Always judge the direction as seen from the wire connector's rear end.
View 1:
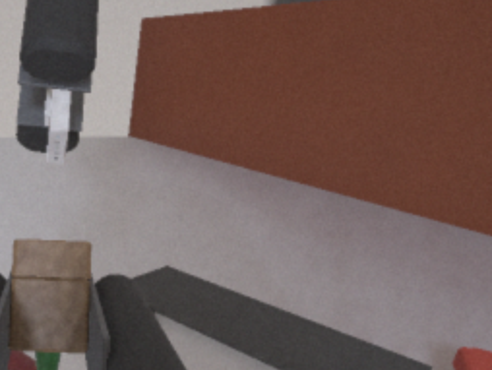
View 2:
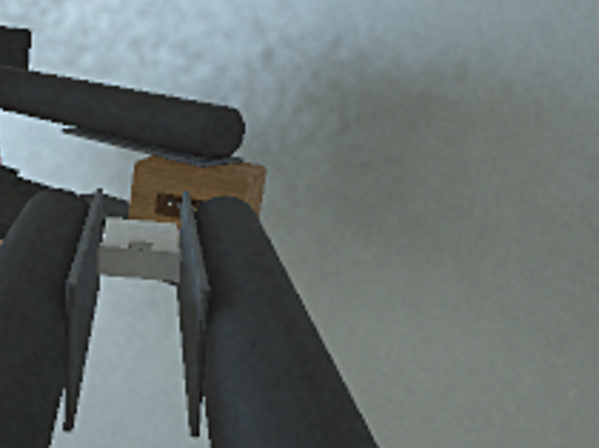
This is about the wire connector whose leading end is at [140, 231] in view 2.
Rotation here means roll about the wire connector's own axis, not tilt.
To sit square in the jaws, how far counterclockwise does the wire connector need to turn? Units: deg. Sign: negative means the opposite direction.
2
